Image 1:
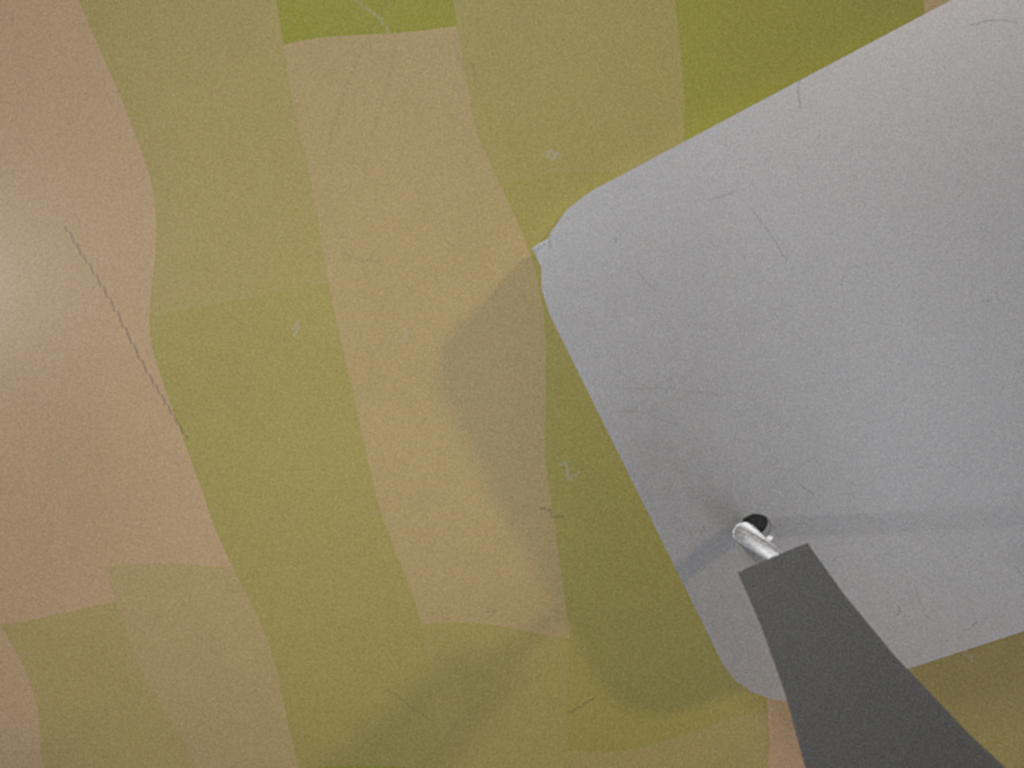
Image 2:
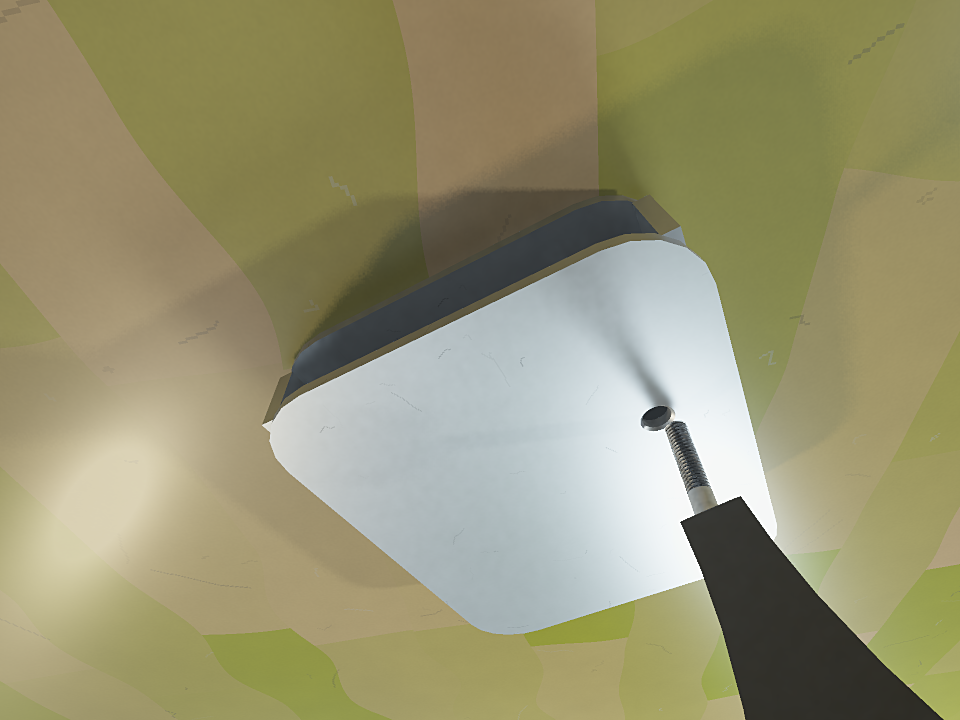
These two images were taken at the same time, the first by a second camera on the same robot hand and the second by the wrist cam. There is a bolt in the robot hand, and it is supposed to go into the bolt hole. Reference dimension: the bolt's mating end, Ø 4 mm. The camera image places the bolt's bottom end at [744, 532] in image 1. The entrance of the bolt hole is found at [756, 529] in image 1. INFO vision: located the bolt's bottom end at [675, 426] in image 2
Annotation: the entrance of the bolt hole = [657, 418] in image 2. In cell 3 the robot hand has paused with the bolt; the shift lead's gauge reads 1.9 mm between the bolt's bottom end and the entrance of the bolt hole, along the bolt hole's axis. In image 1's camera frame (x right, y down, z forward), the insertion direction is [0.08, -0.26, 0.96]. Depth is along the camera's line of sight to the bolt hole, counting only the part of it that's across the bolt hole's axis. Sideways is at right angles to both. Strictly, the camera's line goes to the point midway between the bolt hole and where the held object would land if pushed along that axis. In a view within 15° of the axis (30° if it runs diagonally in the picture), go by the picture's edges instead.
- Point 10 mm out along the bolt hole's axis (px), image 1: [777, 562]
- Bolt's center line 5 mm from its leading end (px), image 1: [755, 544]
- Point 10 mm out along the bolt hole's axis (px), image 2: [678, 460]
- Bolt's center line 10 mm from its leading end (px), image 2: [693, 474]
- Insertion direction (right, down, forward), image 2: [-0.08, -0.60, 0.80]
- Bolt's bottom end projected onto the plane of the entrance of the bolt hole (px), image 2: [671, 419]
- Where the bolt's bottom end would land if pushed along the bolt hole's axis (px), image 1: [740, 527]
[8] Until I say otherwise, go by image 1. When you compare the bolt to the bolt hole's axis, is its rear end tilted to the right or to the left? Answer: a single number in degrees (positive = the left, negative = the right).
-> -7
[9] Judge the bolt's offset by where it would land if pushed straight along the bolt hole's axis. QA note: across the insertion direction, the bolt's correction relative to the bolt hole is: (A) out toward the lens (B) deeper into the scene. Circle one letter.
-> B
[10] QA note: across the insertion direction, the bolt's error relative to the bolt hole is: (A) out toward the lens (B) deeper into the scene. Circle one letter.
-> A
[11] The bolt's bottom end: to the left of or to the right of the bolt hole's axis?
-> Left
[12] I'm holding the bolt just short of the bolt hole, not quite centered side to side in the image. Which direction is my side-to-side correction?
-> Rightward.
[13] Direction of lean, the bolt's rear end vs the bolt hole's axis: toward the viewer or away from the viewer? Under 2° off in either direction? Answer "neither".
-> Toward
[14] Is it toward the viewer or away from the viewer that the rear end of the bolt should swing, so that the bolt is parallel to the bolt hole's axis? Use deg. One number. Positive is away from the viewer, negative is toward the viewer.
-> 5
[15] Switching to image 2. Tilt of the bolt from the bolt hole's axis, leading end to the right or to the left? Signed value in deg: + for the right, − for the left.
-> 6
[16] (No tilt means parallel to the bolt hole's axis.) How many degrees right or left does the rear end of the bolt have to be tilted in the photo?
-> 6° right.
